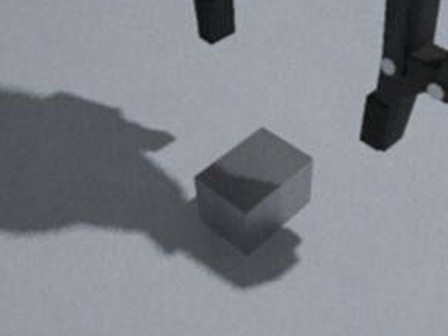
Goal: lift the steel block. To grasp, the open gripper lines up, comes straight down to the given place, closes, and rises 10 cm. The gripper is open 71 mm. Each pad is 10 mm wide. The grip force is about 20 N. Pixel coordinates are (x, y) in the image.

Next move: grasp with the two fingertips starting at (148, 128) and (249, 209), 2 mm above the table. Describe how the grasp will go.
A finger hits the steel block on the way in.
